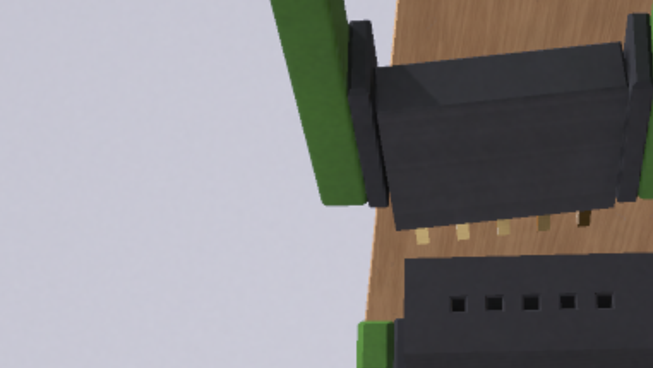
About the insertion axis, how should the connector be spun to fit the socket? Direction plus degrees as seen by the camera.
CW 6°
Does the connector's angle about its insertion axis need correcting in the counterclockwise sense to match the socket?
No.
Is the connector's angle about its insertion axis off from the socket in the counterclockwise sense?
Yes.
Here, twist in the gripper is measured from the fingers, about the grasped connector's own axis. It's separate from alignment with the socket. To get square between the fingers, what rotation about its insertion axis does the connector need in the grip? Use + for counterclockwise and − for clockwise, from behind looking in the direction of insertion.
-6°
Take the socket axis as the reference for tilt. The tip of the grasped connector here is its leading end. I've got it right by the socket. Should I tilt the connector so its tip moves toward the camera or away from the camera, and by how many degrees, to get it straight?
Tip toward the camera, 2°
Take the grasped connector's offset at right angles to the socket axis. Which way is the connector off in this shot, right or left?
It's off to the left.
